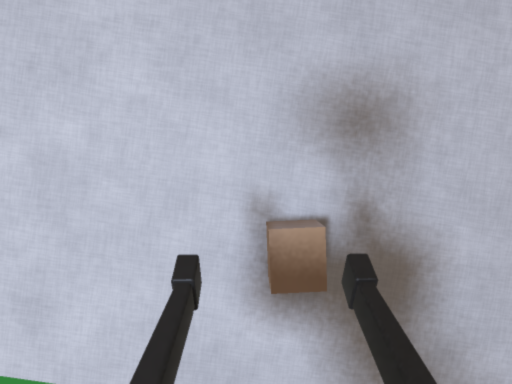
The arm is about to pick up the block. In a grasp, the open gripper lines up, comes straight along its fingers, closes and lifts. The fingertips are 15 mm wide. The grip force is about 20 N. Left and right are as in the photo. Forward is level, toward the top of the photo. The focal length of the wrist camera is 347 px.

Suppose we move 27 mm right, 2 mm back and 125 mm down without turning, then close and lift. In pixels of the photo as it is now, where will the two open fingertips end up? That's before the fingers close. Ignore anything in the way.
[257, 227] and [335, 227]

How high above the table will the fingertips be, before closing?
23 mm

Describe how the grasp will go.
It's held firmly, and lifts cleanly.

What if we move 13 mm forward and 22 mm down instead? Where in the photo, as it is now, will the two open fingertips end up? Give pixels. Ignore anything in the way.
[206, 231] and [332, 231]

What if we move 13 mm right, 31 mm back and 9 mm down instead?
[233, 329] and [366, 328]

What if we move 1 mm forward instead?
[200, 267] and [343, 266]

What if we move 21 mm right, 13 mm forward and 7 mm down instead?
[250, 236] and [386, 236]

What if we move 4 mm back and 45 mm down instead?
[211, 252] and [322, 252]

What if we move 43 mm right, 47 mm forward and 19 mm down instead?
[294, 161] and [423, 161]

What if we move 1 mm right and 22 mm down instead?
[208, 256] and [333, 256]
